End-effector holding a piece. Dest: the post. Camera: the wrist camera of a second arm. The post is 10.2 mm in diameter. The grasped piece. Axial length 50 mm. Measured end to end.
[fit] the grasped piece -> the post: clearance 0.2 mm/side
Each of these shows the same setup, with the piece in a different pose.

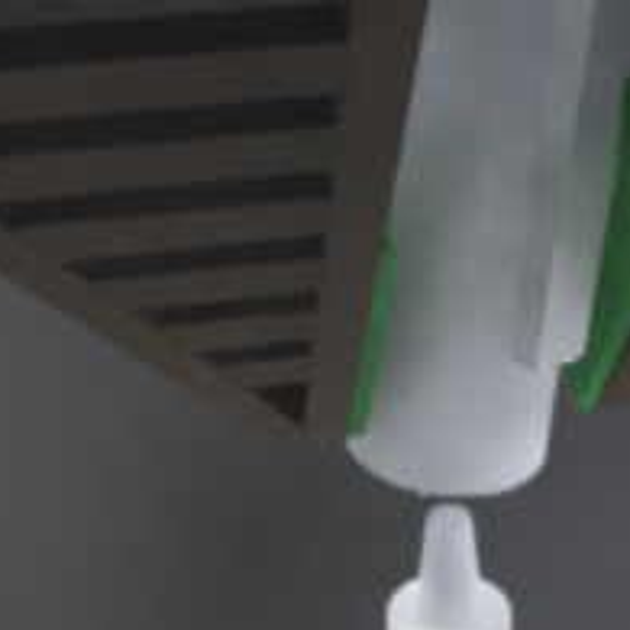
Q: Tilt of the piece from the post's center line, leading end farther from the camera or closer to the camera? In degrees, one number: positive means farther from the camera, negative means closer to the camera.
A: -2

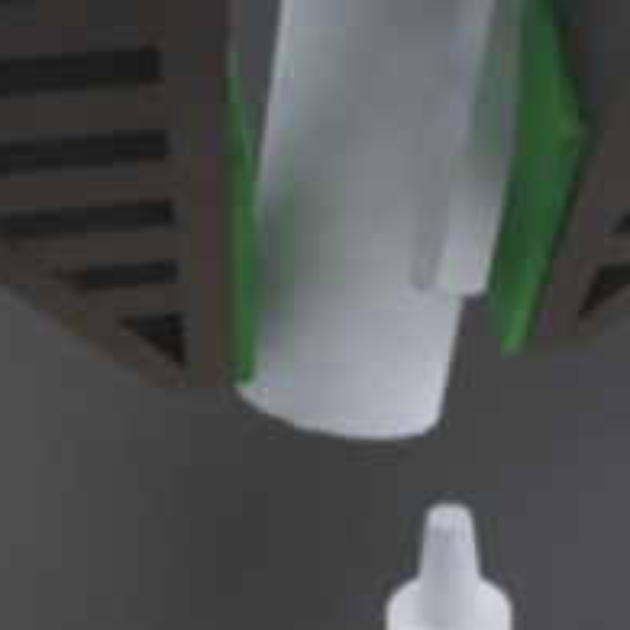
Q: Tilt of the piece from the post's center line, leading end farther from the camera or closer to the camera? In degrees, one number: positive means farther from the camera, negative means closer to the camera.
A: -11
